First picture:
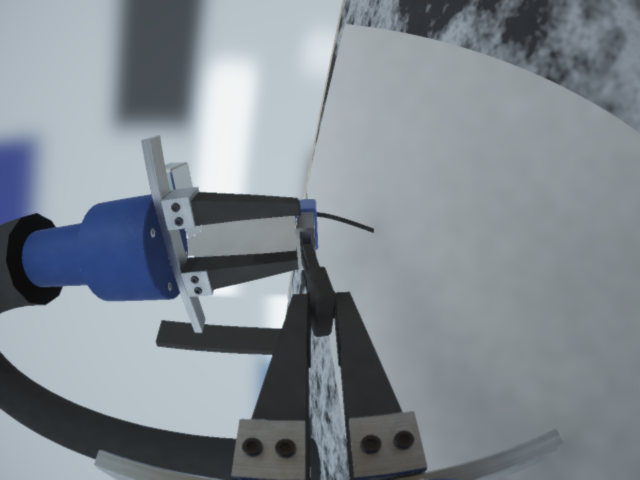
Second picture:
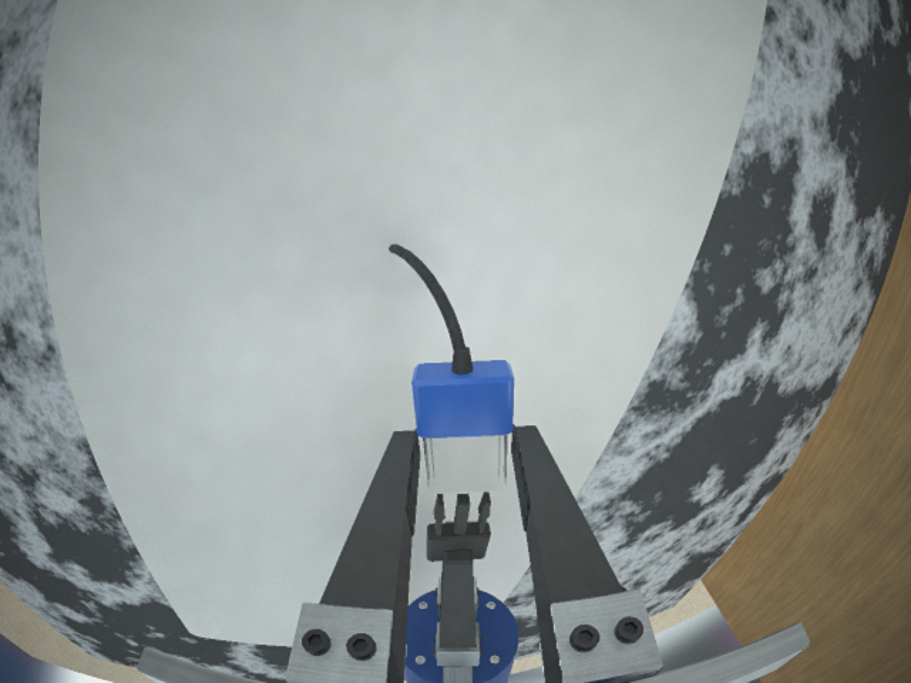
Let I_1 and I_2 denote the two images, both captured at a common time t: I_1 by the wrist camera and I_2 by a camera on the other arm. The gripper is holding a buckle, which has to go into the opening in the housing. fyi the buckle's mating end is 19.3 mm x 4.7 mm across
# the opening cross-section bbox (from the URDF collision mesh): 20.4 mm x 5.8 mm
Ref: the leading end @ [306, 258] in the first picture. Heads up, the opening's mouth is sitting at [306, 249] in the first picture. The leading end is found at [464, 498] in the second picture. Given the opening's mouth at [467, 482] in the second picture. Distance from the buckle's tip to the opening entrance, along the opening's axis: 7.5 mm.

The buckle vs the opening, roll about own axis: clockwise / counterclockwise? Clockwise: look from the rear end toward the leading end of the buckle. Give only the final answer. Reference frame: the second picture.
Clockwise
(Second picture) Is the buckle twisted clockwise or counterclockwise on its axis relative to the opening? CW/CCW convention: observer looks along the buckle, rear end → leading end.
Clockwise
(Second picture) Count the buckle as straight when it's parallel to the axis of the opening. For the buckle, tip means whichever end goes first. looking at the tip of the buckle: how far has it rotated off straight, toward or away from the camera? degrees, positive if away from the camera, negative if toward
-11°
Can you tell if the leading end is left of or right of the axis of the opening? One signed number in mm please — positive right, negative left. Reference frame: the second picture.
-1
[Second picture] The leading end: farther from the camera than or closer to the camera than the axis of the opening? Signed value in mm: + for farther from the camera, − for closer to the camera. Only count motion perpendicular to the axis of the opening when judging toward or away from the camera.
0
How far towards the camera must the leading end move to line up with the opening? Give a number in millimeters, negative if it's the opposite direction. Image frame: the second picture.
0
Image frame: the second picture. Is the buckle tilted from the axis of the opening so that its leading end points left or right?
Right
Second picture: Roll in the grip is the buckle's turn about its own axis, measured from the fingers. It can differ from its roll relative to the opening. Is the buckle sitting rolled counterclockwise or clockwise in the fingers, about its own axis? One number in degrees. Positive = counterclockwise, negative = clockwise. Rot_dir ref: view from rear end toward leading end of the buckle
-6
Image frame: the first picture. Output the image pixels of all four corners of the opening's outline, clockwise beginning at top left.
[299, 231], [310, 231], [312, 266], [301, 266]
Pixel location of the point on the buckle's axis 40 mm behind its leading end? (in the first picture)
[325, 319]
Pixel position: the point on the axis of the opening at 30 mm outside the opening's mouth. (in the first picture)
[304, 283]
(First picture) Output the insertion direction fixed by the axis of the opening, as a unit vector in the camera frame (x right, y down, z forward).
[-0.02, -0.45, 0.89]
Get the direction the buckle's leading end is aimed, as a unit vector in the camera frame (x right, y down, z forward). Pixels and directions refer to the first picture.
[-0.21, -0.54, 0.82]
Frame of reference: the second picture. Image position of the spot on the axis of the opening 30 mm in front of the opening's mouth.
[469, 541]
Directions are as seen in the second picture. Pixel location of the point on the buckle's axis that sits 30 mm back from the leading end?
[457, 541]
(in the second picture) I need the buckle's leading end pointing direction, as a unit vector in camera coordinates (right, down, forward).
[0.07, -0.83, -0.55]
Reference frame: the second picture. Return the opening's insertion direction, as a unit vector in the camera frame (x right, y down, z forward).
[-0.04, -0.92, -0.39]
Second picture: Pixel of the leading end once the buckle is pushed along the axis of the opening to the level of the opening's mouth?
[463, 481]
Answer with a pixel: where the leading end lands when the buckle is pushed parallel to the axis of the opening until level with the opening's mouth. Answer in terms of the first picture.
[306, 251]
